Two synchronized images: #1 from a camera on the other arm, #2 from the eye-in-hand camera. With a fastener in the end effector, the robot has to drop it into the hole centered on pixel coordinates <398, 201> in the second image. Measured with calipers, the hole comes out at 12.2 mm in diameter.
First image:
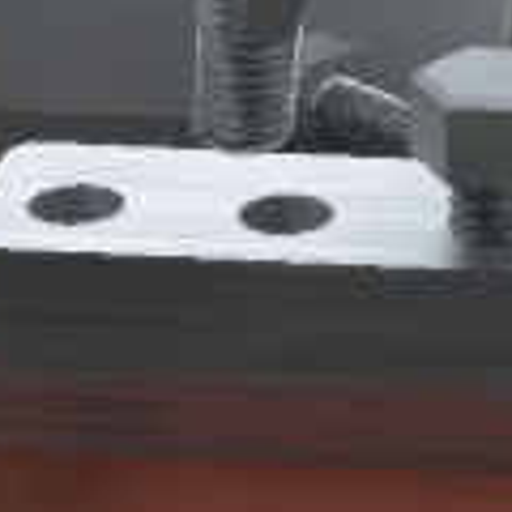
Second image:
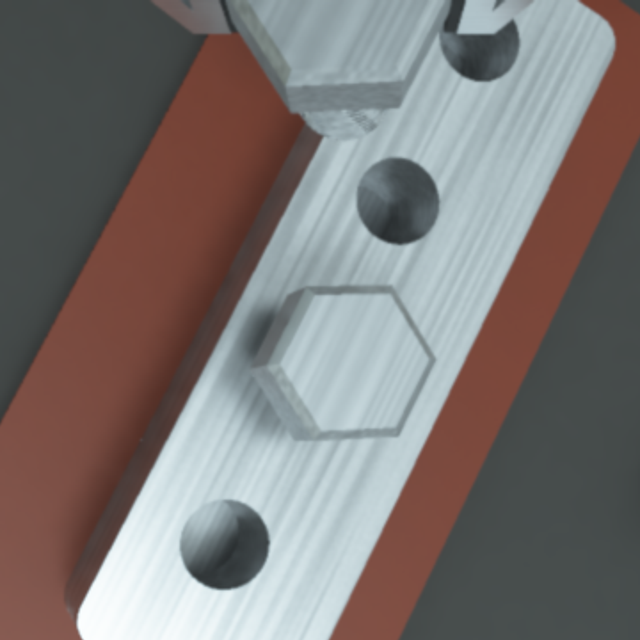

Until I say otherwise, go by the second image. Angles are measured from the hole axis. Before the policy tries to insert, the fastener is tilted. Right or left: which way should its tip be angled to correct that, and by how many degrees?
Left, 16 degrees
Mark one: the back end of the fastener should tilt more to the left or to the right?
right
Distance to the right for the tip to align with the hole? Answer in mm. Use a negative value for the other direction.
13.1
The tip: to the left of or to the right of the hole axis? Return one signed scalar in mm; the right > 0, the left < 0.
-13.1
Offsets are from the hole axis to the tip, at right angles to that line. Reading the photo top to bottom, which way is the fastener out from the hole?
Toward the top
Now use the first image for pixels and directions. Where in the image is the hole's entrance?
[285, 214]
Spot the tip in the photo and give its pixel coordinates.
[241, 126]
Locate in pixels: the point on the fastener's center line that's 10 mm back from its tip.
[247, 58]
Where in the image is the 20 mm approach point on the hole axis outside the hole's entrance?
[284, 67]
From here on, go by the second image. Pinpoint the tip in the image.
[343, 94]
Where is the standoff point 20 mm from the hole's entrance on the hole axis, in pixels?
[448, 174]
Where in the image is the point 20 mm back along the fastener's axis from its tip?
[341, 47]
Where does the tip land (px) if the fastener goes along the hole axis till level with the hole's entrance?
[306, 127]
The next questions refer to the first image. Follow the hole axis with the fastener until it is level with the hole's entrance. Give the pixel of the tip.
[244, 269]
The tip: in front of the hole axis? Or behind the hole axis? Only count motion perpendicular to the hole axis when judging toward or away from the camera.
in front
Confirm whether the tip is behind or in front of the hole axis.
in front
